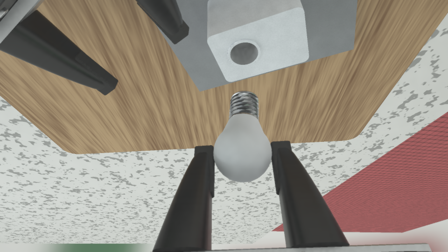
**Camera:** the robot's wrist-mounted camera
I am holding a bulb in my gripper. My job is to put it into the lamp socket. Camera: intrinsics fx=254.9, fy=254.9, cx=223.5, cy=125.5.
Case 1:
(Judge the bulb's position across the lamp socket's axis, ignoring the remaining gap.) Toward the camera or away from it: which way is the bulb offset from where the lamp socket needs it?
Away
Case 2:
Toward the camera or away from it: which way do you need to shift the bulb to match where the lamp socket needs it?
Toward
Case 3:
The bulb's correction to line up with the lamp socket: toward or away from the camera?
Toward
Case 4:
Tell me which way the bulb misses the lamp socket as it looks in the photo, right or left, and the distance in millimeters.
Left, 3 millimeters
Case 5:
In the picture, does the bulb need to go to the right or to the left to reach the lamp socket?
It needs to go to the right.
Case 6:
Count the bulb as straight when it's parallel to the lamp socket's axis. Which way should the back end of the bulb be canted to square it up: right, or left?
It should be canted right.
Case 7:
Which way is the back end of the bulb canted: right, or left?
It's canted left.
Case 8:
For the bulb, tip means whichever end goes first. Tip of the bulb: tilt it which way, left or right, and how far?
6° to the left
